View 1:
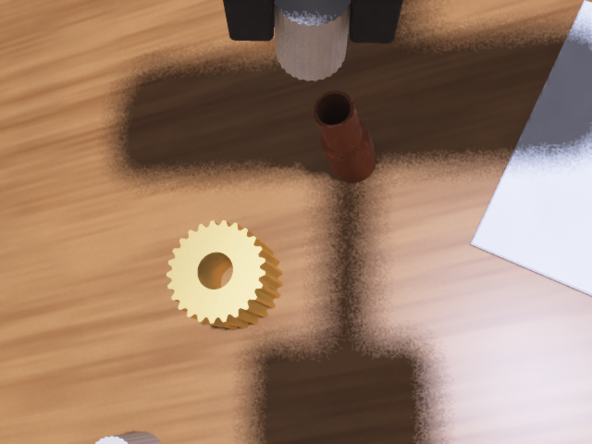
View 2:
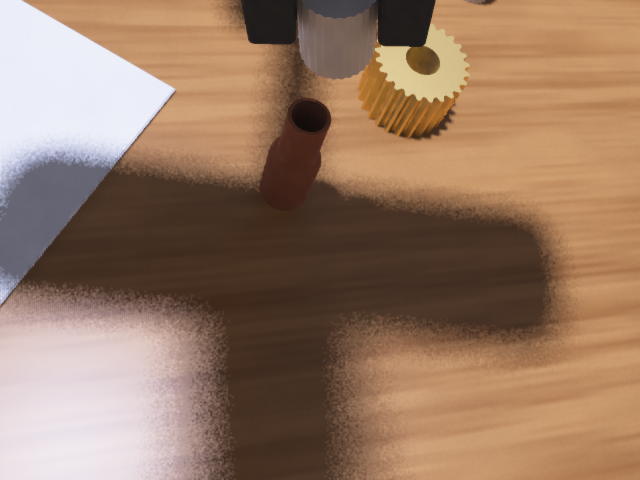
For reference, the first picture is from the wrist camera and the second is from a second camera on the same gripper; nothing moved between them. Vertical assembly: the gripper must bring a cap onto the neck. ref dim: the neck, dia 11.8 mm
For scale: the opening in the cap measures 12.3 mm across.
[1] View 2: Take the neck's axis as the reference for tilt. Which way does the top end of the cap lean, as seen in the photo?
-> Left
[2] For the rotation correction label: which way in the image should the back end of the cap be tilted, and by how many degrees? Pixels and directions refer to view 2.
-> Right, 11.0°
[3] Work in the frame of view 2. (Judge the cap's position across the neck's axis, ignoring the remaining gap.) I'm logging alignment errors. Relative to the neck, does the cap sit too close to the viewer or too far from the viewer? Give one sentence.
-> It sits too close to the viewer.
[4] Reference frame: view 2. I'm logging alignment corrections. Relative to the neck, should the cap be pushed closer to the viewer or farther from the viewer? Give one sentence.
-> It should be pushed farther from the viewer.
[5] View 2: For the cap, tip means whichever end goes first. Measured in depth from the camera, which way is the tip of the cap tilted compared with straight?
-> Away from the camera
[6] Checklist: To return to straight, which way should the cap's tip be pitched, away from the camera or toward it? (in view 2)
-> The tip should be pitched 7.2° toward the camera.
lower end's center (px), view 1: [311, 51]
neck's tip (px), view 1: [333, 109]
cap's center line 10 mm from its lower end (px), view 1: [311, 24]
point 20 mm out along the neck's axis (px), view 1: [319, 74]
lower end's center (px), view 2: [336, 47]
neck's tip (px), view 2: [309, 116]
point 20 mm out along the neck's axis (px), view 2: [326, 69]
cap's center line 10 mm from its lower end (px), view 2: [337, 17]
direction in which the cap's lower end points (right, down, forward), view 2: [0.01, 0.33, 0.94]
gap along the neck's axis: 29.4 mm
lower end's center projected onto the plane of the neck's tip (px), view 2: [310, 120]
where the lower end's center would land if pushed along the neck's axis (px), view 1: [332, 105]
